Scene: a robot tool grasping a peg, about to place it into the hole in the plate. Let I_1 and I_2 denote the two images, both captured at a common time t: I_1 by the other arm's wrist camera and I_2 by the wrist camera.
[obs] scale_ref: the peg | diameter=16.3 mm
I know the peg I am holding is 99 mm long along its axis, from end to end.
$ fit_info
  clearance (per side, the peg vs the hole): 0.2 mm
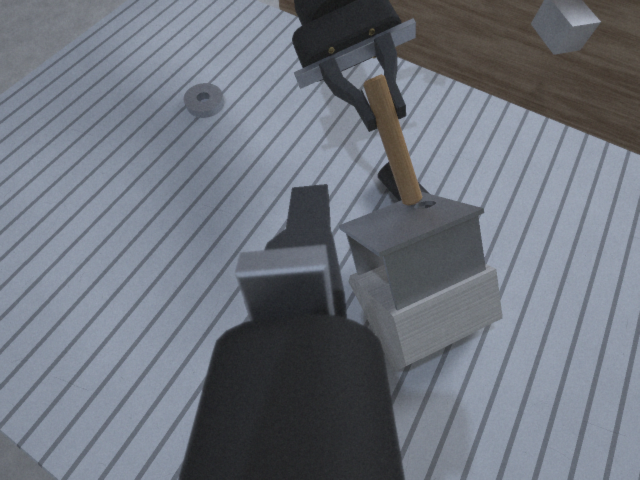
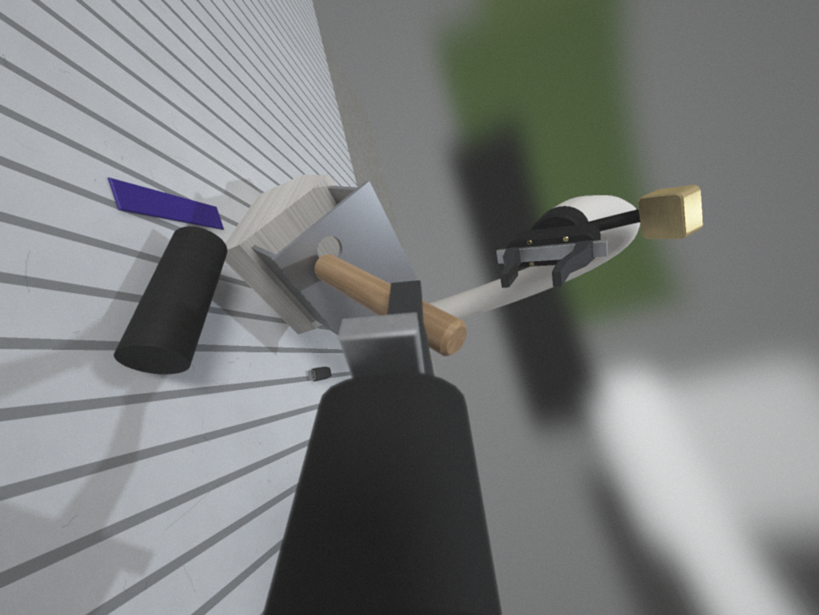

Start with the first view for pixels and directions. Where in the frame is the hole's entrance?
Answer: (424, 204)

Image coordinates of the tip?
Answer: (413, 201)

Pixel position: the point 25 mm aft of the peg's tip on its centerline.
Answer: (403, 173)

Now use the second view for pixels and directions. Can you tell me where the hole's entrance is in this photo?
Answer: (330, 250)

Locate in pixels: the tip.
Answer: (325, 266)

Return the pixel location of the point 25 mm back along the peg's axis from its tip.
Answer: (349, 280)

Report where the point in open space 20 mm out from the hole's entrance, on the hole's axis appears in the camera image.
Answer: (348, 256)

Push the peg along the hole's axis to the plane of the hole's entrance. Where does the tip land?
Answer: (323, 265)

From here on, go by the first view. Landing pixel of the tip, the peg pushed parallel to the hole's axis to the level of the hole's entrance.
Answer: (413, 204)

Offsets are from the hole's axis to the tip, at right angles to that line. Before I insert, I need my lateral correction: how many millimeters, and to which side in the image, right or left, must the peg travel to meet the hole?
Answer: 8.4 mm, right

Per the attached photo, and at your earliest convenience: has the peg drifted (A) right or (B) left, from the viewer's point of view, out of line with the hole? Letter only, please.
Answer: B

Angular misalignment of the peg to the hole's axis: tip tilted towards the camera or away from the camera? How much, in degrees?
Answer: 1 degree away

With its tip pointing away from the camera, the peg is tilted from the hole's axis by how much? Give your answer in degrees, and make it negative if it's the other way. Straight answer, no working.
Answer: 1

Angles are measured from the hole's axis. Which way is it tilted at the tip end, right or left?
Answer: right

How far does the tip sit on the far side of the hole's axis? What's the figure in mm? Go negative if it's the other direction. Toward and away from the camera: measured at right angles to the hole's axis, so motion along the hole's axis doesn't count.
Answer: 5.8

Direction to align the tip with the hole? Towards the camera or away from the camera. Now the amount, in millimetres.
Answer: 5.8 mm towards

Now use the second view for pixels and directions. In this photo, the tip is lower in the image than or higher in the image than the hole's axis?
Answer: lower

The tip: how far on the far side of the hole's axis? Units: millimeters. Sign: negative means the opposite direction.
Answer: -0.8
